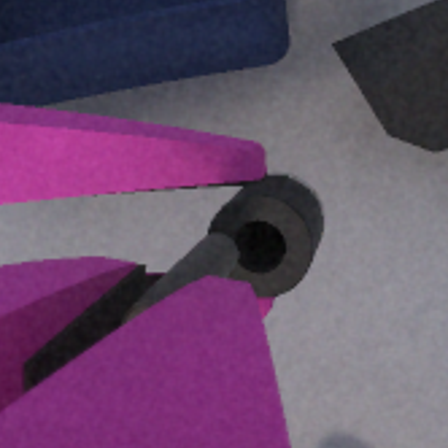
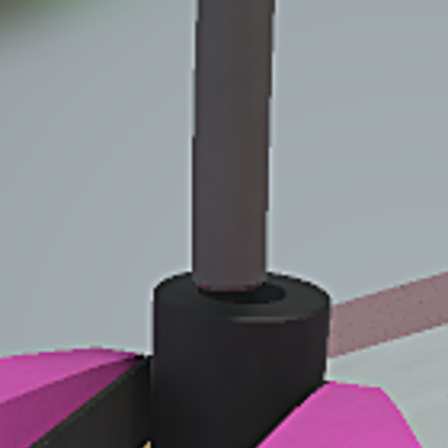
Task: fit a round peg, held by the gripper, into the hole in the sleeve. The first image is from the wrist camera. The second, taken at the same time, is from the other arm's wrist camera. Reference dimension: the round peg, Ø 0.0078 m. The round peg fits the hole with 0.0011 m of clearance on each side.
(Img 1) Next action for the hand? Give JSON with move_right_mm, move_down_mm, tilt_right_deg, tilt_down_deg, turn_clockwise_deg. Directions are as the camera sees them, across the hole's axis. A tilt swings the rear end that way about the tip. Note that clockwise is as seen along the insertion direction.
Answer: {"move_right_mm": 7.2, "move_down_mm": -0.7, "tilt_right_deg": -3, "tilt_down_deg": 4, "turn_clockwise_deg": 0}
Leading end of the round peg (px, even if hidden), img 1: (217, 253)
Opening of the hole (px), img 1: (258, 247)
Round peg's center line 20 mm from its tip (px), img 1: (195, 278)
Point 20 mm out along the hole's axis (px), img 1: (237, 279)
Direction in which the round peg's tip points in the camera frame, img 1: [0.06, -0.27, 0.96]
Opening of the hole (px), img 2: (242, 291)
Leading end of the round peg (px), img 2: (229, 284)
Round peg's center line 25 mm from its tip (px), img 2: (234, 43)
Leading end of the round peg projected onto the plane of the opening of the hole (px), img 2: (227, 308)
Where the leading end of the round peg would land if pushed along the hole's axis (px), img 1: (221, 249)
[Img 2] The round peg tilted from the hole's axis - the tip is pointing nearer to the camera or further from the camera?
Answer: Nearer
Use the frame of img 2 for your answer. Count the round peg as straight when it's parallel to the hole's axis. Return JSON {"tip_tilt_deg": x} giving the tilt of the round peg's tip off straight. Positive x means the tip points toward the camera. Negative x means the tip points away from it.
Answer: {"tip_tilt_deg": 4}
